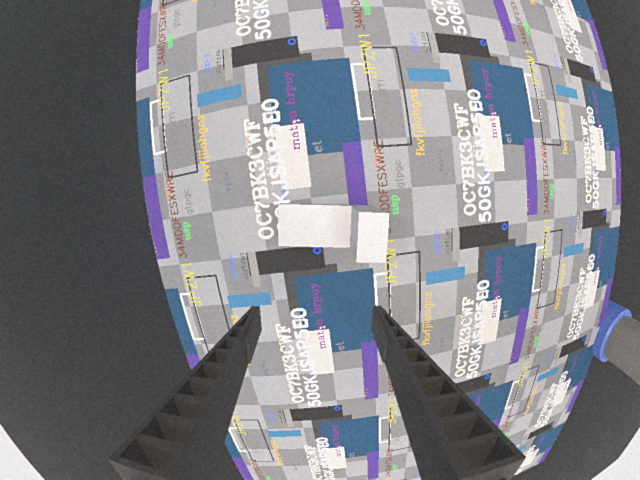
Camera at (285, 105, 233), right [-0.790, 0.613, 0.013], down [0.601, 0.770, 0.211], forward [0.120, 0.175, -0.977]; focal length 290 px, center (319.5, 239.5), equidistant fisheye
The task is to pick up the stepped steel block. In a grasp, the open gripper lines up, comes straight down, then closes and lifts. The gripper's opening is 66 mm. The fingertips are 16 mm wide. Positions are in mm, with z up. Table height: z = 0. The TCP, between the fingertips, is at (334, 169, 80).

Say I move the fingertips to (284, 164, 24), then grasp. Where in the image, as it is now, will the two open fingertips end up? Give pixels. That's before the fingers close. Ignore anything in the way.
(320, 240) and (407, 240)

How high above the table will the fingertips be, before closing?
24 mm

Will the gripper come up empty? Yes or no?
No

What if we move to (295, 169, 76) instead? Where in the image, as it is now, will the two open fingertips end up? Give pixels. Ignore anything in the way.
(313, 277) and (423, 275)

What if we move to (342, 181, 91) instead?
(262, 348) and (375, 347)
